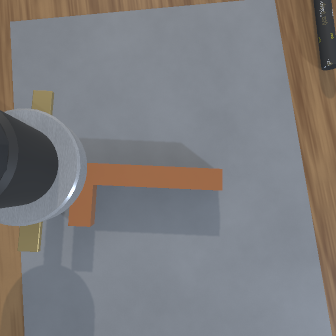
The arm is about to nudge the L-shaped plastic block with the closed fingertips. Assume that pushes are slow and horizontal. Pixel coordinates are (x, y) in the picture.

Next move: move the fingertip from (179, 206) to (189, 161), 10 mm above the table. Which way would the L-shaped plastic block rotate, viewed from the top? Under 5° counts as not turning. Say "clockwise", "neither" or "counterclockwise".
counterclockwise

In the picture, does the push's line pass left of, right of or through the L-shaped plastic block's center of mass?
Right of it

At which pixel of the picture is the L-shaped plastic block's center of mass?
(133, 182)

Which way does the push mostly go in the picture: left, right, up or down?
up
